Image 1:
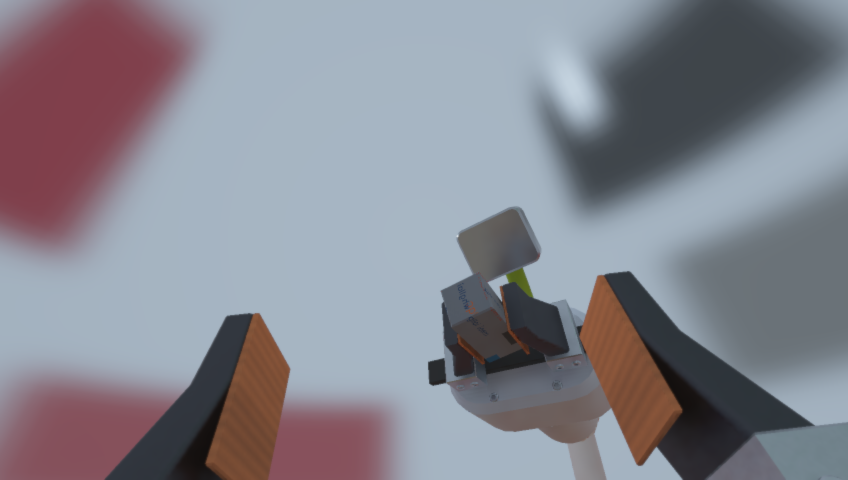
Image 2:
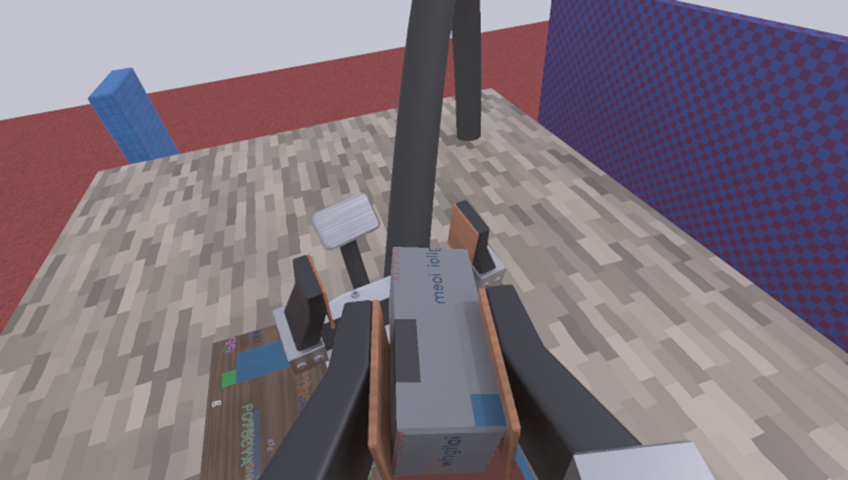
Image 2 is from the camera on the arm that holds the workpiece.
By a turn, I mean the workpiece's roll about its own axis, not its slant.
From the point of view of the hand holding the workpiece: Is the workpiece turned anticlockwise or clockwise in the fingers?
clockwise

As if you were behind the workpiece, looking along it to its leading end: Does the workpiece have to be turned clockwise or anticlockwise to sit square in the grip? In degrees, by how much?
anticlockwise, 11°

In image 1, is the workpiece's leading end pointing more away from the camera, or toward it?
toward

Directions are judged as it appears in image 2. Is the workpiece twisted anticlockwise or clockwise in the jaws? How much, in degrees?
clockwise, 11°

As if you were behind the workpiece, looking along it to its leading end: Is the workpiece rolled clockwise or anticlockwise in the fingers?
clockwise
